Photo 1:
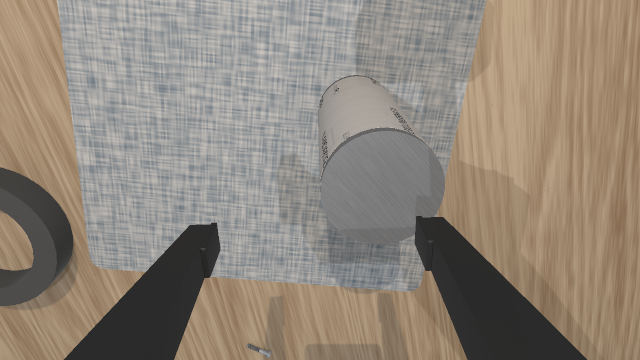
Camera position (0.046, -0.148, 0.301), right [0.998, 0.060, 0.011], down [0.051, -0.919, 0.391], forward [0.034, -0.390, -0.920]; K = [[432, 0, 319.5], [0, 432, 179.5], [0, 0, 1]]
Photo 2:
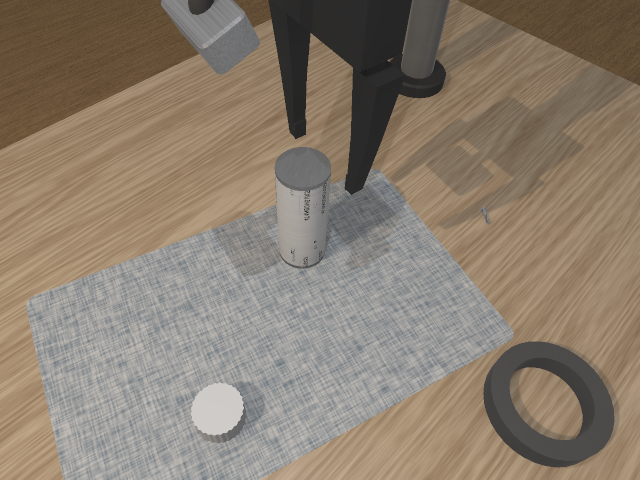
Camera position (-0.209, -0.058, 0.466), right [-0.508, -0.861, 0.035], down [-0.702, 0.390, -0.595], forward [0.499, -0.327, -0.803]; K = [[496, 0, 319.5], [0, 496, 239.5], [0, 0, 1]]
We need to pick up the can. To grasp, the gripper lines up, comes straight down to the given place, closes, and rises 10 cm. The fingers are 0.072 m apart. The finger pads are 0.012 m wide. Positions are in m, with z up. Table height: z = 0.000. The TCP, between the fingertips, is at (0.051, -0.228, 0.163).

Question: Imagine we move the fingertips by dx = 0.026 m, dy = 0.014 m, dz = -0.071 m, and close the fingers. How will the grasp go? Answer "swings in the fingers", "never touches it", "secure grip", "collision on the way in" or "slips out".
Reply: secure grip

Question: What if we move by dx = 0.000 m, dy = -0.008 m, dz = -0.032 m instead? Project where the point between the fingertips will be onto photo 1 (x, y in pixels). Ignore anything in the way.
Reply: (314, 212)

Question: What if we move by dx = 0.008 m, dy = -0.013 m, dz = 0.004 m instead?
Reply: (336, 269)

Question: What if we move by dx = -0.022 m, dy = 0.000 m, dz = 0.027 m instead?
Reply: (246, 273)

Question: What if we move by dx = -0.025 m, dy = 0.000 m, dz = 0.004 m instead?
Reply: (248, 234)
